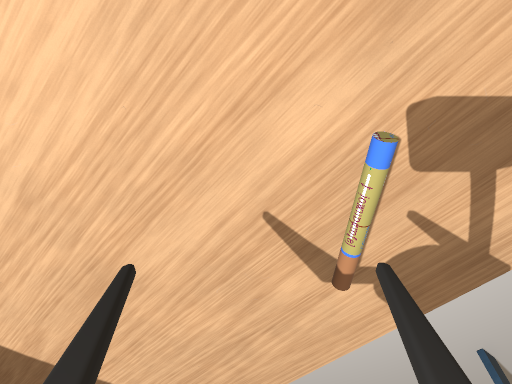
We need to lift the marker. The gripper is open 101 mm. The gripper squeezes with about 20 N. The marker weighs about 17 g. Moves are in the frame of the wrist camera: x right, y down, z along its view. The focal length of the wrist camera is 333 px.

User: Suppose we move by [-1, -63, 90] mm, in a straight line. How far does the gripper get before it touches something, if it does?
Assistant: About 104 mm

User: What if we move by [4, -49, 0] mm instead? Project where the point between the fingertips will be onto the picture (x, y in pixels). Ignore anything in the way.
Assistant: [264, 150]

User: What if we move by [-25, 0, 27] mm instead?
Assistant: [206, 255]

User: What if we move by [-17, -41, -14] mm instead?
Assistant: [211, 168]

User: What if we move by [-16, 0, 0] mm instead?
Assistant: [218, 268]

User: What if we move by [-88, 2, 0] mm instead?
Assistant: [44, 272]

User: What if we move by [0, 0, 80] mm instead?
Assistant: [255, 240]

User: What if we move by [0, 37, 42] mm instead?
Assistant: [255, 319]
